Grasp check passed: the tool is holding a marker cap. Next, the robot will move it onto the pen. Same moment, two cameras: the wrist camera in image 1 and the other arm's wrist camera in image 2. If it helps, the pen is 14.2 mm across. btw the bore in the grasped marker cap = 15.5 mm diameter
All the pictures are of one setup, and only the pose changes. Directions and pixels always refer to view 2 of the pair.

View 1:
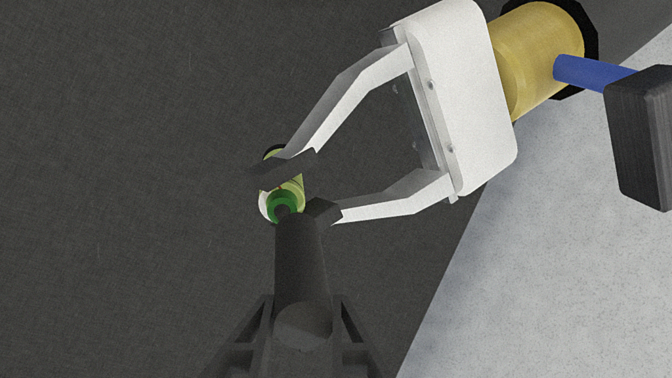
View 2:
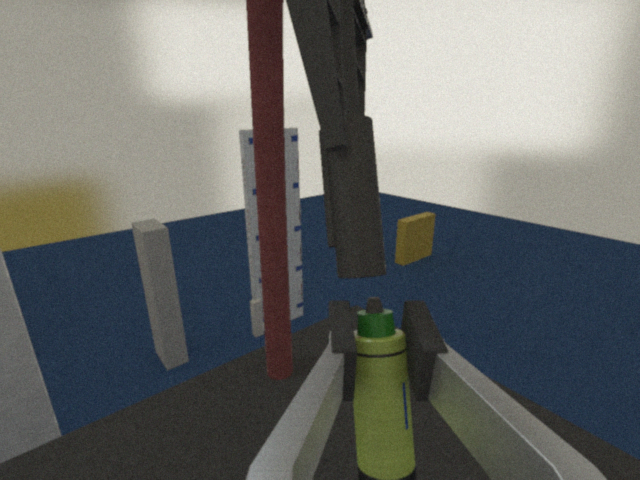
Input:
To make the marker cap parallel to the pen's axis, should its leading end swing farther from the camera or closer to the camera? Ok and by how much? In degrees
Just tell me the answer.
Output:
0°

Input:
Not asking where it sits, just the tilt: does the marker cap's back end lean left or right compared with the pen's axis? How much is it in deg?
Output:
Left, 1°

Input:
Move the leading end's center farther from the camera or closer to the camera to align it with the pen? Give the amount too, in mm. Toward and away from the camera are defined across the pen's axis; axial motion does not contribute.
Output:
Farther, 5 mm

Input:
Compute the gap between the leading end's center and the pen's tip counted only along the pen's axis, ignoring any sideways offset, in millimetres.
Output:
9 mm

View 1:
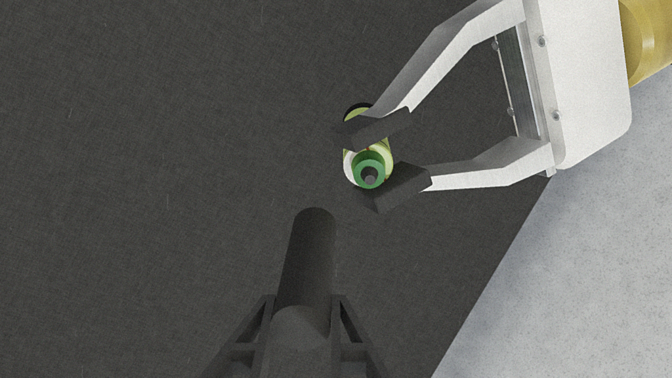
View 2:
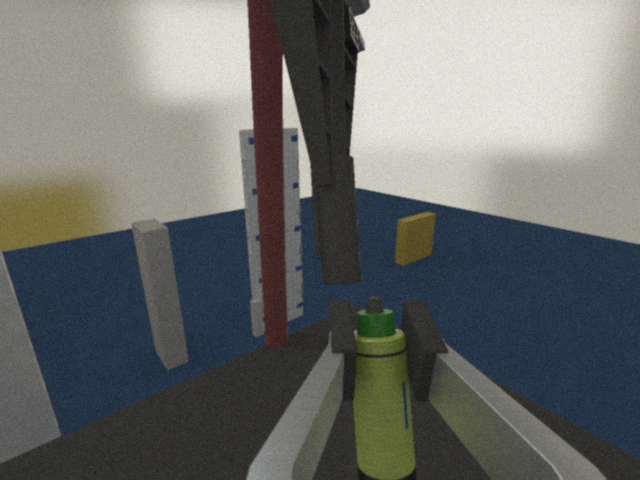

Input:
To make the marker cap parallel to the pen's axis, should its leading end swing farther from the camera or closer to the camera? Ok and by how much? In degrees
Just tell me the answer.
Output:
Farther, 1°

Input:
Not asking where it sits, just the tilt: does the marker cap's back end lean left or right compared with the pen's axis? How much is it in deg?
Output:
Right, 1°

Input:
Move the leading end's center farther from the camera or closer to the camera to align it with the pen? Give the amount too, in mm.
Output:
Closer, 25 mm

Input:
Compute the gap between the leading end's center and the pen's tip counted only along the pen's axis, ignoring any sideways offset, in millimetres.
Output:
4 mm

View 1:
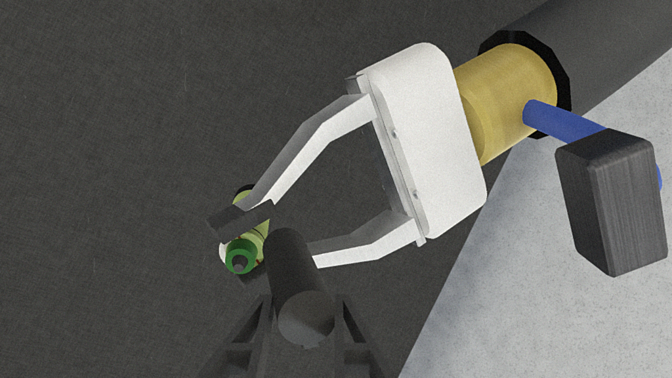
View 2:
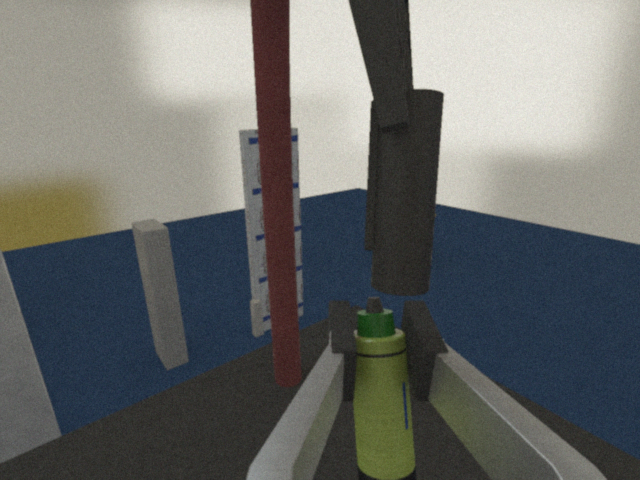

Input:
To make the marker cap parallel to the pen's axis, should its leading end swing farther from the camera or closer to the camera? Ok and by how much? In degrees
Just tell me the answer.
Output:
Closer, 11°

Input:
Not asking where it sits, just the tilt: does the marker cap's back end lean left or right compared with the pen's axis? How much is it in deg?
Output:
Right, 7°

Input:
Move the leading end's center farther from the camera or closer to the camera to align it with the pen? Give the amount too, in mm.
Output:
Farther, 22 mm

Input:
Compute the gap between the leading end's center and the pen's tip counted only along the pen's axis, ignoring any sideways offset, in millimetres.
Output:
6 mm

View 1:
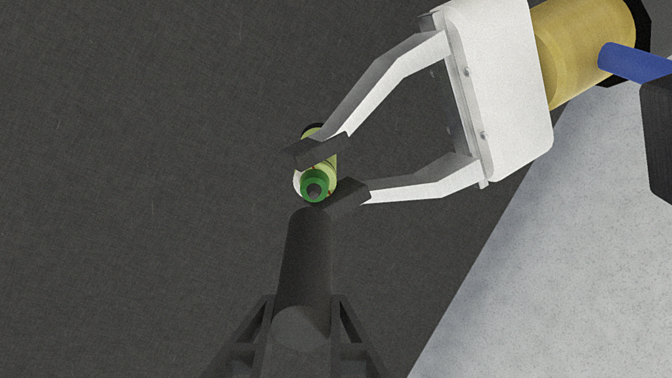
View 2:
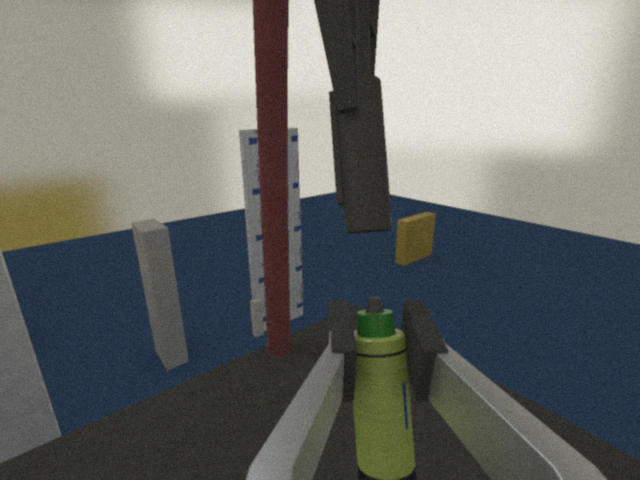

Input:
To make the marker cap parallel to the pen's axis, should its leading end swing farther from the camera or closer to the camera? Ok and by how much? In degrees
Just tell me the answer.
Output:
0°

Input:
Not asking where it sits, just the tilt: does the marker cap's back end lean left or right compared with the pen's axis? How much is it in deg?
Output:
0°

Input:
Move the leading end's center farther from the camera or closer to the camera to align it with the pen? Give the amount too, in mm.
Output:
0 mm

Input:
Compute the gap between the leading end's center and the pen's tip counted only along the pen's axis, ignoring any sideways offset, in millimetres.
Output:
24 mm

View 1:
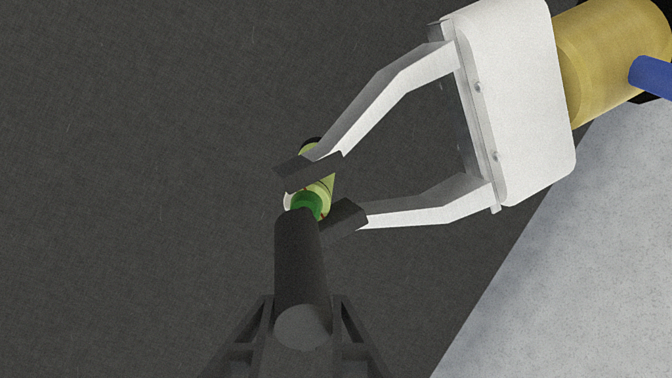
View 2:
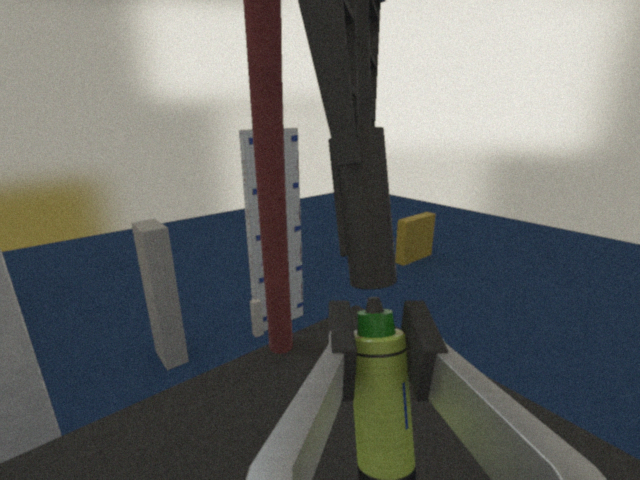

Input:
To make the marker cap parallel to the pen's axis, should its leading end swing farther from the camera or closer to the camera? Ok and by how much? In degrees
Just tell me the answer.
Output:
Closer, 10°

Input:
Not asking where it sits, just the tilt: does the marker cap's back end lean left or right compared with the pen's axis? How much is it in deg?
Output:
Left, 1°

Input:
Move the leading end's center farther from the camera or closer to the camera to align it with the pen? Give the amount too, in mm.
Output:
Closer, 2 mm

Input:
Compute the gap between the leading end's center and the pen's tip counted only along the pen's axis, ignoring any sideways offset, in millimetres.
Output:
5 mm
